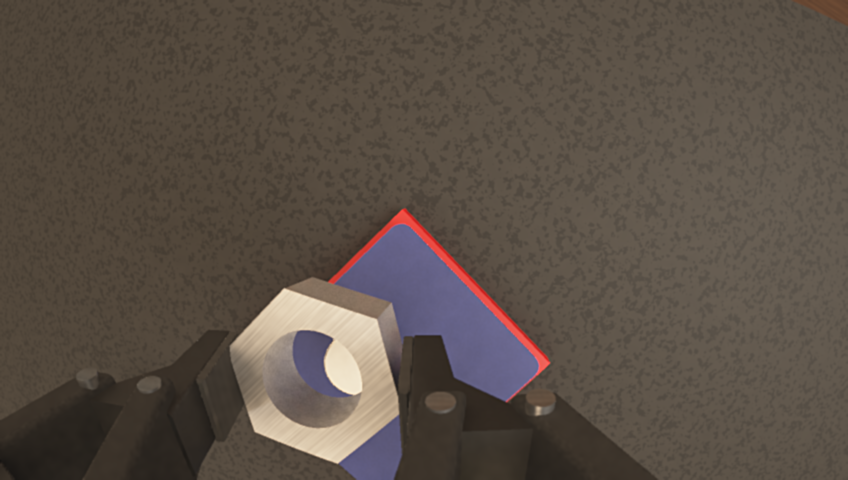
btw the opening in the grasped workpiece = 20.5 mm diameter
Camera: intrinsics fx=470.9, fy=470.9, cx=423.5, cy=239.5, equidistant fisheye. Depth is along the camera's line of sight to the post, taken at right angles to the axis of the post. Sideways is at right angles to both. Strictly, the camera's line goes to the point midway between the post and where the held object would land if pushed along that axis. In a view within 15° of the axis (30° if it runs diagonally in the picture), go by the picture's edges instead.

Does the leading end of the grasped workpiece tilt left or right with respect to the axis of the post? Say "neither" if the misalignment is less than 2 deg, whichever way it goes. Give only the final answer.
right

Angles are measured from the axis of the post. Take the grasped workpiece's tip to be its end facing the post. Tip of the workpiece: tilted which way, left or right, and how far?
3° to the right

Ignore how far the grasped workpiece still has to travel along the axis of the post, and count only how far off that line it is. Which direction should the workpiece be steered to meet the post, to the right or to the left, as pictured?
It should be steered to the right.

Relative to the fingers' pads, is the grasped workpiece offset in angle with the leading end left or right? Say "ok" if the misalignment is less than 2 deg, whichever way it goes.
right

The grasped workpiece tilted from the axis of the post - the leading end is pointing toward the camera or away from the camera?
toward

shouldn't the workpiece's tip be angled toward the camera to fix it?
no

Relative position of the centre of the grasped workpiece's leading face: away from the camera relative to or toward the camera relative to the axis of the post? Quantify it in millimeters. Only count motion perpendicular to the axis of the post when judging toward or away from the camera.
10 mm toward

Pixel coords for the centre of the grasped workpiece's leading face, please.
(334, 355)

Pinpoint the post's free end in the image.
(355, 366)

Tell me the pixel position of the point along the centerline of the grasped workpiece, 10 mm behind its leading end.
(321, 369)

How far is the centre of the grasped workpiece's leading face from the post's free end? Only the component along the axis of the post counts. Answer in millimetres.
29 mm

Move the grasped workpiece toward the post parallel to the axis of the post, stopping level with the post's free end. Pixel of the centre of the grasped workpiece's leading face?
(355, 326)

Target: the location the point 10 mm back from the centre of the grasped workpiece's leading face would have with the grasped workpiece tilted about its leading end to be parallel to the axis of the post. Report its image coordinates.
(324, 369)

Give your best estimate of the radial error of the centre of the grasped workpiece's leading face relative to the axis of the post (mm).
12
